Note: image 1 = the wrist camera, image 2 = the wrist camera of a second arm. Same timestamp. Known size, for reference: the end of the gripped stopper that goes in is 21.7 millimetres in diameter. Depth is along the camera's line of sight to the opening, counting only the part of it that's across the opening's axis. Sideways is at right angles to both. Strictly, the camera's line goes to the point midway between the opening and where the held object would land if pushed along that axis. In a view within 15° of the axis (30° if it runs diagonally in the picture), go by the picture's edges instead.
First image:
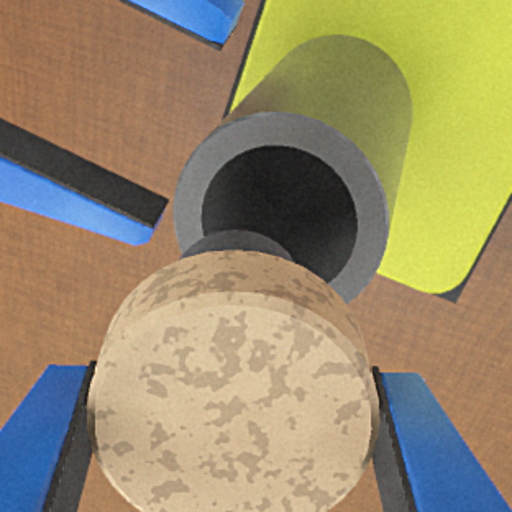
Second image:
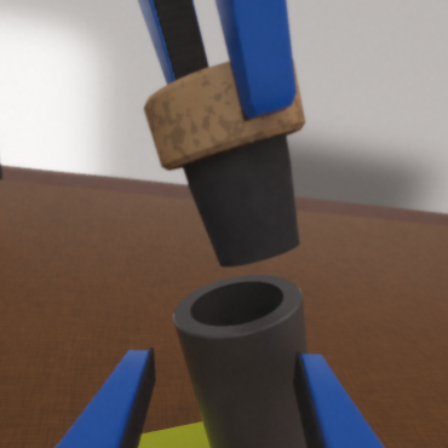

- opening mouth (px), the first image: (278, 224)
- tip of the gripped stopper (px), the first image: (236, 294)
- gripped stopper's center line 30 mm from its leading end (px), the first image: (233, 409)
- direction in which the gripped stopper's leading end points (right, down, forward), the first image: [0.00, -0.51, 0.86]
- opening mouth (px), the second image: (236, 302)
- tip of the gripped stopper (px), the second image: (259, 253)
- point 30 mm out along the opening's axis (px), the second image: (210, 170)
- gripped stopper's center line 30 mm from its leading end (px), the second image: (222, 105)
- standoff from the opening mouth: 11.1 mm
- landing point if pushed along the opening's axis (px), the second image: (266, 298)
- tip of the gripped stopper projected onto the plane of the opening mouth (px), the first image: (252, 263)
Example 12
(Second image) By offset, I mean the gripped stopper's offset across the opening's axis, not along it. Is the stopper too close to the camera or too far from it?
Too close
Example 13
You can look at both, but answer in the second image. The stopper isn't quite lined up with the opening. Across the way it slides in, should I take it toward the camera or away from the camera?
away
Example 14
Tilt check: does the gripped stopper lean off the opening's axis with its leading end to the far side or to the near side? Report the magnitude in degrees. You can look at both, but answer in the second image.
near side, 11.1°
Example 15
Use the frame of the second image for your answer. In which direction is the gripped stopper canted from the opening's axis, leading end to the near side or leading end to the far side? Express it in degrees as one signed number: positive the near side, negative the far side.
11.1
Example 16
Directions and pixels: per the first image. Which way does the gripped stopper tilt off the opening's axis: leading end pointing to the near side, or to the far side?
far side
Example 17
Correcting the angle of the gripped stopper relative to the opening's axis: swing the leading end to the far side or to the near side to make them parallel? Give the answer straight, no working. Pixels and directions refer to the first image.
near side
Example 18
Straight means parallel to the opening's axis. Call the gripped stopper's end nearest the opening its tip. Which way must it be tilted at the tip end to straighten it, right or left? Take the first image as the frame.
right
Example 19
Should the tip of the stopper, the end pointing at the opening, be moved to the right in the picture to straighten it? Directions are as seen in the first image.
Yes
